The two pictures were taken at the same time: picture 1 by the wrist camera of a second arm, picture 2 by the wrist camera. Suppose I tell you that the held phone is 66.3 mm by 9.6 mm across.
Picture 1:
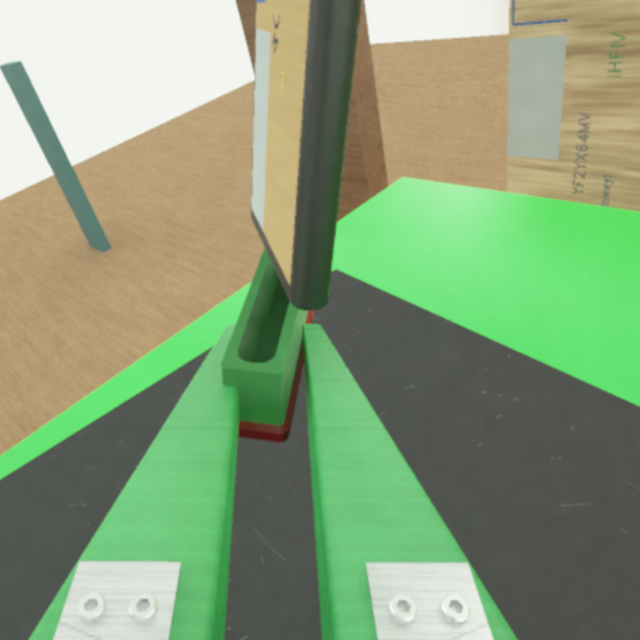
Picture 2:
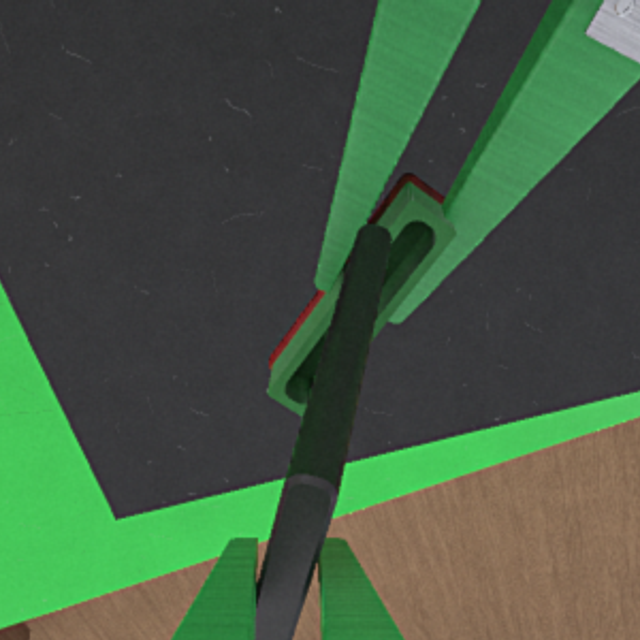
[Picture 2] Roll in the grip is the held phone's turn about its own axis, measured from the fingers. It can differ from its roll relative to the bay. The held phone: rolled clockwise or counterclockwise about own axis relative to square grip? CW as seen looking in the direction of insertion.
clockwise

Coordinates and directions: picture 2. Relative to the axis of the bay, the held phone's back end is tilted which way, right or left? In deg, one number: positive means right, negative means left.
-7

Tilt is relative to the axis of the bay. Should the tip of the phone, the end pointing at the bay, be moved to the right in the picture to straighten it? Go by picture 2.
No

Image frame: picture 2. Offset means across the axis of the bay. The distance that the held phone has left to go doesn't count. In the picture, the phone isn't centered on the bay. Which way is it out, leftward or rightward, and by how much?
Leftward, 2.5 mm

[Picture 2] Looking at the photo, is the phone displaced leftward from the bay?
Yes

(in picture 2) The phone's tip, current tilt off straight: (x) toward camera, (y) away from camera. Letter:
x

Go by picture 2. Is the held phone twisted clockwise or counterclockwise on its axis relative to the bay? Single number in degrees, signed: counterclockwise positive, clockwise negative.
+22

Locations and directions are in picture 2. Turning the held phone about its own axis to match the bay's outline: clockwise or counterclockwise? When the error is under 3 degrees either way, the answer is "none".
clockwise

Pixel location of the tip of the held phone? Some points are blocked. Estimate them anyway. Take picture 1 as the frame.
[283, 256]

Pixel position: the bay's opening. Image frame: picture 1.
[276, 288]

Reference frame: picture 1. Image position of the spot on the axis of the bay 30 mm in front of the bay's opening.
[274, 197]

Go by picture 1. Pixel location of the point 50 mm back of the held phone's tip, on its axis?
[294, 69]

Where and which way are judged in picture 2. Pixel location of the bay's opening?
[355, 318]

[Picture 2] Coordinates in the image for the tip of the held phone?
[347, 332]

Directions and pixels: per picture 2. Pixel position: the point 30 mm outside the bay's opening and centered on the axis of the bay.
[355, 361]

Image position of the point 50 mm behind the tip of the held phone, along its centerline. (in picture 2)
[321, 431]

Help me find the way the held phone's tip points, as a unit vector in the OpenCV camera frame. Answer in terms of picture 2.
[0.20, -0.64, 0.74]

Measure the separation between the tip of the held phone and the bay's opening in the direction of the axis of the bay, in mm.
10.8 mm

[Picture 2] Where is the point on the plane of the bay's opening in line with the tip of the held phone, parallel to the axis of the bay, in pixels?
[347, 318]

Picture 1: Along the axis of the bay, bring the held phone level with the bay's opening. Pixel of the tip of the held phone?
[283, 286]

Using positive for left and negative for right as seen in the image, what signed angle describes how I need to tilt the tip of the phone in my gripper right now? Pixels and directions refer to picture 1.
-4°
